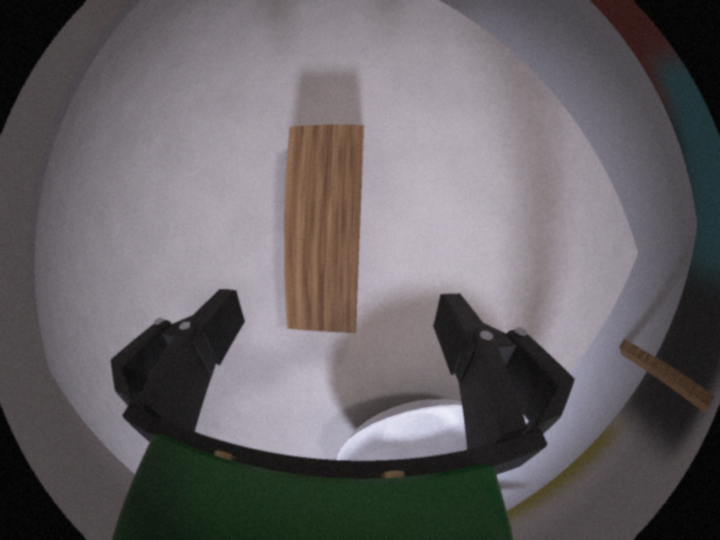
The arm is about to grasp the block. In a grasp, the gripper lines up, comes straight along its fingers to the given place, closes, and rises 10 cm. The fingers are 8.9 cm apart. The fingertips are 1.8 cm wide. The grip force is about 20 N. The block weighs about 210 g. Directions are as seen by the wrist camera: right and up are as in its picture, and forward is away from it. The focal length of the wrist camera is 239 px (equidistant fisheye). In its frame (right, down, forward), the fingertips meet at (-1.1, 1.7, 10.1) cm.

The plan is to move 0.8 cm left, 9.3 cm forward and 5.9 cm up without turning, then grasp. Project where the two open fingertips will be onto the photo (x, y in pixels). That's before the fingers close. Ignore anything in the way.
(285, 220) and (390, 220)

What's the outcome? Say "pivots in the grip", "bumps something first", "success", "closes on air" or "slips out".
success
